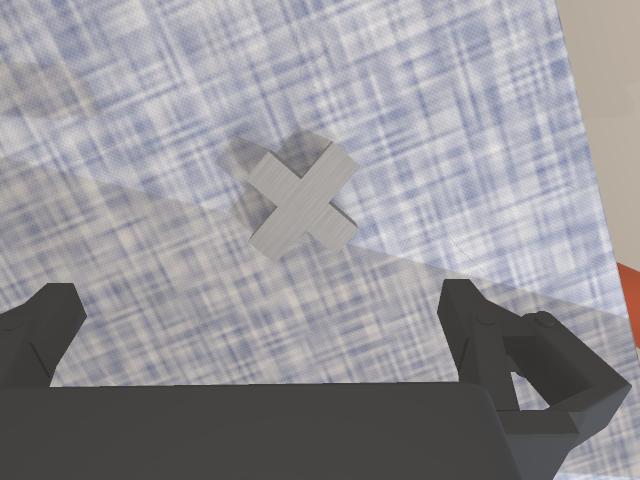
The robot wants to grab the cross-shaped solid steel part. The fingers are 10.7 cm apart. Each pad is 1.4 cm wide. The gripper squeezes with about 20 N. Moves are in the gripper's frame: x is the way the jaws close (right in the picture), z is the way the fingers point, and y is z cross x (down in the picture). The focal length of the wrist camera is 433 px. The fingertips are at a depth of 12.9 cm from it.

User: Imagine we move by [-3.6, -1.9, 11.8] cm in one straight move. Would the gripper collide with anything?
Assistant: No

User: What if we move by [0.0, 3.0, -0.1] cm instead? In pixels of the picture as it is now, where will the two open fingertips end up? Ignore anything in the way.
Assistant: [106, 369] and [427, 365]

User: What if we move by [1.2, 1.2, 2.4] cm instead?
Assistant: [155, 280] and [452, 277]

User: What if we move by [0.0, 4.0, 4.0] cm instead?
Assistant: [151, 306] and [402, 303]
